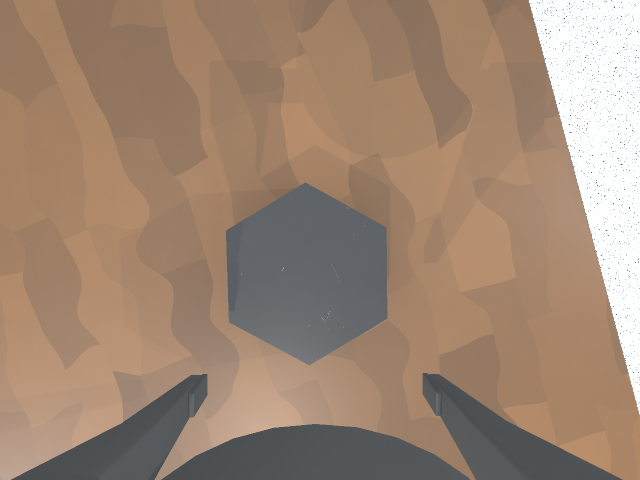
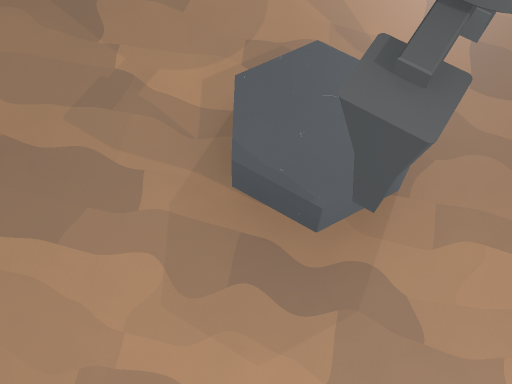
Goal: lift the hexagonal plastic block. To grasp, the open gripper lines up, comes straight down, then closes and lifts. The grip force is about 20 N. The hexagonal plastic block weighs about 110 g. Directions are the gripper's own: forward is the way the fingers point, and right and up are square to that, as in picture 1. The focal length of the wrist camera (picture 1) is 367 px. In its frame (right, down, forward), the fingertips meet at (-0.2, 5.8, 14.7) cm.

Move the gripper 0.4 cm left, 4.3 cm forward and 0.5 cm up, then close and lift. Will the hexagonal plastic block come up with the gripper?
No
